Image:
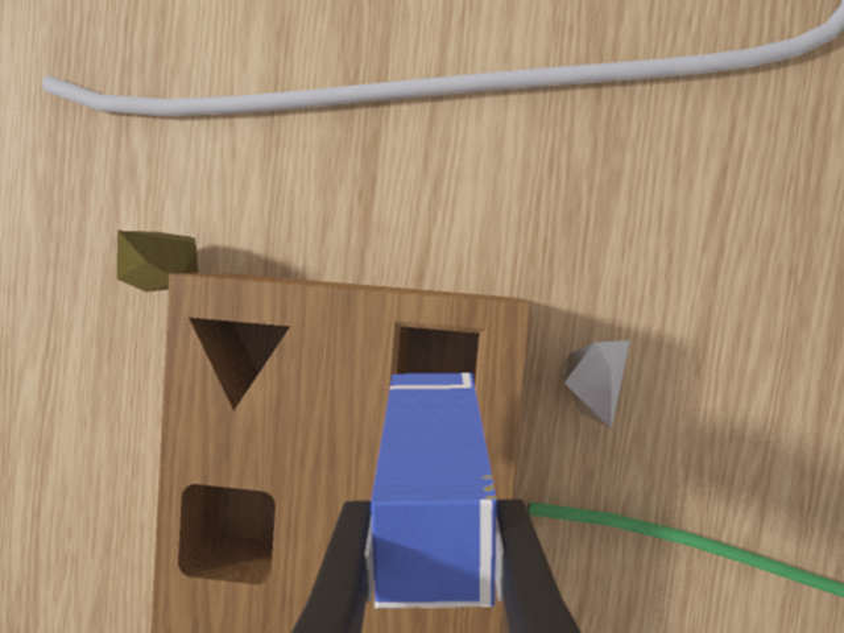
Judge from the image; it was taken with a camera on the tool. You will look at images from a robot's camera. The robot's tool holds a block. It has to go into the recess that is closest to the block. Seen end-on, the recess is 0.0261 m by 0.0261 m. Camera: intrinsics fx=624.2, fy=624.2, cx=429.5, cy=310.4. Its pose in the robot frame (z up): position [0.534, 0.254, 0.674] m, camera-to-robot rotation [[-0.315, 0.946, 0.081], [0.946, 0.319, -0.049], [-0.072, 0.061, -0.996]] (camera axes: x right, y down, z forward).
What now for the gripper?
Tilt the block's rear end 4° to the left and 11° toward the top of the picture, pivoting on its leading end. Roll it 5° clockwise, as seen from its rear end. Shift the block 8.1 mm toward the top of the picture. Then push it straight in.

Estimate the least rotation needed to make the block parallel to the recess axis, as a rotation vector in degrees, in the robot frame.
[7, -9, 0]

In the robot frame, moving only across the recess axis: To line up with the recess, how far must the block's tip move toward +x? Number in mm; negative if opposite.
-7.5

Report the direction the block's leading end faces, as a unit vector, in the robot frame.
[-0.15, -0.13, -0.98]

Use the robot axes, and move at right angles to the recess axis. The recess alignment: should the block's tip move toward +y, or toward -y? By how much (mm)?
-y, 2.9 mm

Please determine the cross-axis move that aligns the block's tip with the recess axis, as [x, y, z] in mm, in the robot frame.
[-7.5, -2.9, 0.0]
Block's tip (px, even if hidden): [432, 410]
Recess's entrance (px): [436, 370]
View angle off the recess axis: 10°
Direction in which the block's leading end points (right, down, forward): [0.00, -0.25, 0.97]

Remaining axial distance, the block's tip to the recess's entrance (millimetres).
Can't tell exactly from nearly end-on: probably 19 to 41 mm. A look from the side would settle it.
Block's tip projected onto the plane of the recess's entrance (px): [437, 394]
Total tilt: 12°
